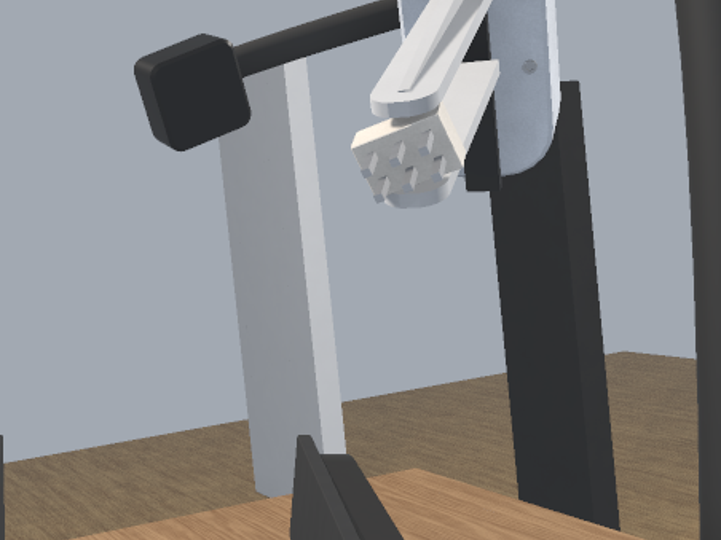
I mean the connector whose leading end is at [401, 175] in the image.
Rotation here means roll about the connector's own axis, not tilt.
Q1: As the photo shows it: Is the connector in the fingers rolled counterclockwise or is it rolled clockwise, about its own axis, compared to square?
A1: Counterclockwise

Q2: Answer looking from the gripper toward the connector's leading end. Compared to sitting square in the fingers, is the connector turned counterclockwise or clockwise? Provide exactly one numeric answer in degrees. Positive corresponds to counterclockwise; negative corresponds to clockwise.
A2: -17.4

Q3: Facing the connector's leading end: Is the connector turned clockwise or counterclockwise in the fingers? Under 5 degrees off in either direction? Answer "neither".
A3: Counterclockwise
